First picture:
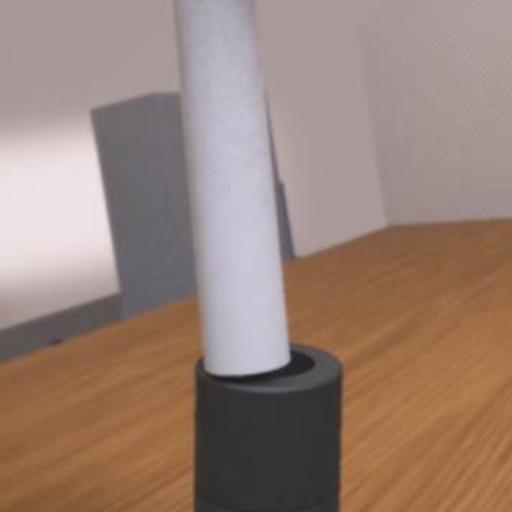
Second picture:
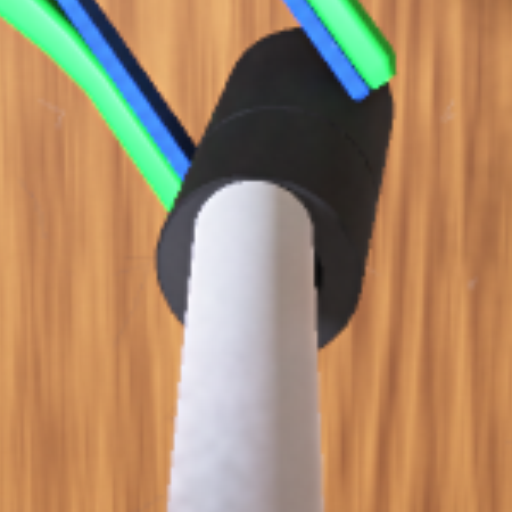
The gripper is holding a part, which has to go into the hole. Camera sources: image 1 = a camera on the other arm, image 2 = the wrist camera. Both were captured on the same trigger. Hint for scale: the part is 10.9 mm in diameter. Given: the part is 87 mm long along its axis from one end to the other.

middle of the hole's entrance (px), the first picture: (269, 362)
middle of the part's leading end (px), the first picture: (247, 363)
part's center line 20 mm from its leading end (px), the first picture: (233, 207)
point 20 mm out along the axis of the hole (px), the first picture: (271, 212)
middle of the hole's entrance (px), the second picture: (257, 272)
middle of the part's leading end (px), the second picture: (253, 233)
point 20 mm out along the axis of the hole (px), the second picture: (218, 396)
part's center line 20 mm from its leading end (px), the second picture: (250, 356)
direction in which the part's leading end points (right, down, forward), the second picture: [0.02, -0.30, 0.96]
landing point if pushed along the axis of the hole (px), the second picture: (255, 229)
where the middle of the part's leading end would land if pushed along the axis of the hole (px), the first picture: (247, 370)
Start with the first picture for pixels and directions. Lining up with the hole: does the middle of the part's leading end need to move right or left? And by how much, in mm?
2.8 mm right
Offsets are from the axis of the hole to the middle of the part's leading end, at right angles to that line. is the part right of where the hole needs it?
no
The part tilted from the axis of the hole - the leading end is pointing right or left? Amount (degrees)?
6 degrees right
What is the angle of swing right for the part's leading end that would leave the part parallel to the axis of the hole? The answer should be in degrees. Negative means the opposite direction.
-6
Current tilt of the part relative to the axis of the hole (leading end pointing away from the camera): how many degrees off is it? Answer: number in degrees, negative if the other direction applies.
-6
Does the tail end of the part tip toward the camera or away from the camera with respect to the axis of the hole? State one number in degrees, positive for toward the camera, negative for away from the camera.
-6
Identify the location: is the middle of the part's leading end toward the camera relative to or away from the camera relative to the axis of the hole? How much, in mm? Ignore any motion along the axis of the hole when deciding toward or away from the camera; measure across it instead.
3.5 mm toward
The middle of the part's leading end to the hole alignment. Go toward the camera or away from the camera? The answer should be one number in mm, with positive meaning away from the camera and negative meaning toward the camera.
+3.5
